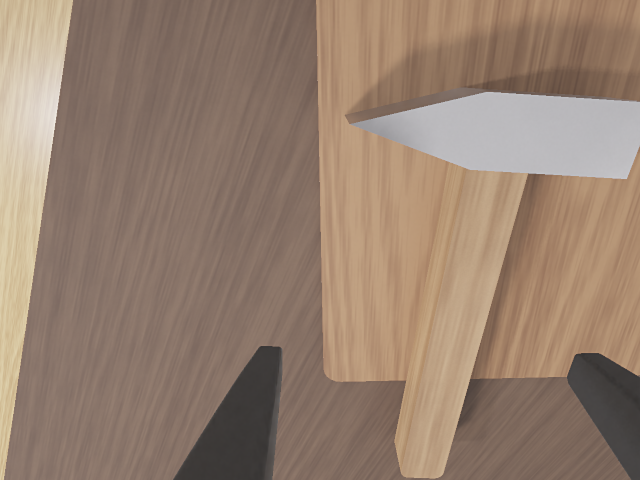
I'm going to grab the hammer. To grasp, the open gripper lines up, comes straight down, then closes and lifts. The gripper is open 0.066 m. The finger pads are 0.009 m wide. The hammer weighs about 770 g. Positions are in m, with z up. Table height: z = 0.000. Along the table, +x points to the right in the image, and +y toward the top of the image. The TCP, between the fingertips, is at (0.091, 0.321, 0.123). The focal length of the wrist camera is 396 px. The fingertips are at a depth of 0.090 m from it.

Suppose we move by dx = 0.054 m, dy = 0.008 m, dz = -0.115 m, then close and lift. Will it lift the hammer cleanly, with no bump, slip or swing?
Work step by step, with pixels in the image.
Open fingertips: (410, 183) and (545, 187)
Their height above the table: 0.008 m
Way in: clear.
The fingers overlap it by 0.015 m from their tips.
Width at the pads: 0.027 m
Once gripped, the pads press on it head-on.
Weight: about 770 g
Center of mass: (500, 156), 0.017 m horizontally from the middle of where it's gripped
The pads can hold that.
Answer: Yes.

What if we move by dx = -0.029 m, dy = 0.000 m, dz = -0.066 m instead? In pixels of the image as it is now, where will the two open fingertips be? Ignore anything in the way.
(219, 240) and (394, 245)

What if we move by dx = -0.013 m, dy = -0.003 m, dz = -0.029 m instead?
(246, 299) and (468, 304)

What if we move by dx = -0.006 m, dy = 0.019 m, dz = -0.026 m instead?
(265, 236) and (512, 243)

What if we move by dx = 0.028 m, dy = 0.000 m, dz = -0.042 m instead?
(380, 270) and (581, 275)

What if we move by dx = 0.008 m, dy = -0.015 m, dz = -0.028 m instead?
(316, 335) and (529, 340)

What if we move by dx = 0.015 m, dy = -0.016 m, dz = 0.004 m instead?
(349, 424) and (627, 428)

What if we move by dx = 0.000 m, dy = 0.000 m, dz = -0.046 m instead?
(293, 265) and (490, 270)

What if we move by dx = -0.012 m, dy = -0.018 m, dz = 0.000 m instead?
(237, 418) and (505, 422)
